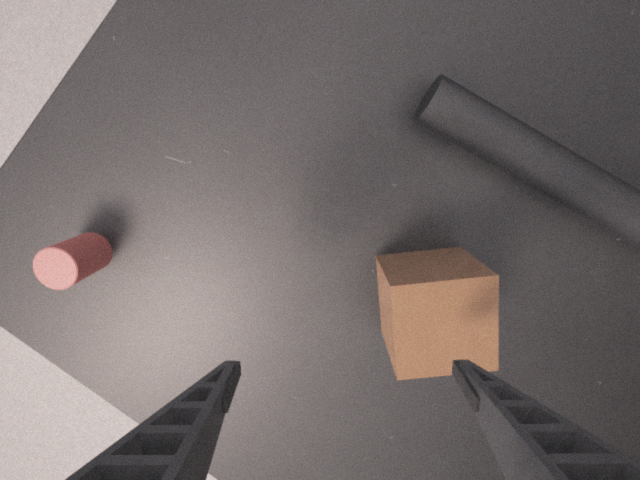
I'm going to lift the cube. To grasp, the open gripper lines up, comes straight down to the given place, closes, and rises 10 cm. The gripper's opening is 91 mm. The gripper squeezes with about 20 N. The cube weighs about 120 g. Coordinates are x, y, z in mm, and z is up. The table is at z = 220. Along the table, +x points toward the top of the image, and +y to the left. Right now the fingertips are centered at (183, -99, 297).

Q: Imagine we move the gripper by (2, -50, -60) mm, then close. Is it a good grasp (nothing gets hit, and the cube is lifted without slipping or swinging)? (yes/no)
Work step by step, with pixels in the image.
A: Open fingertips: (347, 305) and (503, 304)
Their height above the table: 18 mm
Way in: clear.
The fingers overlap it by 34 mm from their tips.
Width at the pads: 51 mm
Once gripped, the pads press on it about 5° from head-on.
Weight: about 120 g
Center of mass: (431, 307), 2 mm horizontally from the middle of where it's gripped
The pads can hold that.
Answer: yes

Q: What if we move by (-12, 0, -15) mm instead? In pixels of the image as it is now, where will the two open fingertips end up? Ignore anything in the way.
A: (248, 371) and (439, 370)

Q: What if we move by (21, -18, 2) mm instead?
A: (281, 324) and (501, 323)

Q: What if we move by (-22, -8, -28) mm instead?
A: (270, 373) and (446, 373)

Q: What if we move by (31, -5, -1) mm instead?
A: (248, 300) and (468, 299)

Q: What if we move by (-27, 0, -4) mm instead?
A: (245, 413) and (443, 412)

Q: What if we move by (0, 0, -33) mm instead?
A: (254, 330) and (430, 329)

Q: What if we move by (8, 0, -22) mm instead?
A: (249, 326) and (438, 325)
